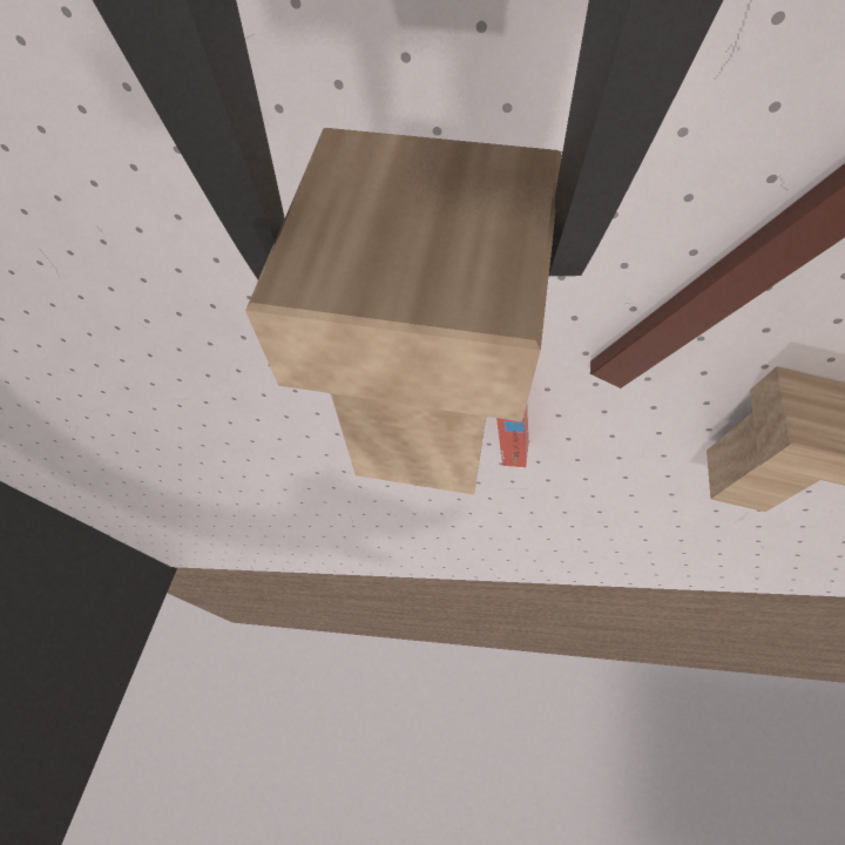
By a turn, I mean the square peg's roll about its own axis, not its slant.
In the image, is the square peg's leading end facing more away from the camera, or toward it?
Away
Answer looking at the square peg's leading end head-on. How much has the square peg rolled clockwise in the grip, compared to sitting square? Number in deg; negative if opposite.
-11
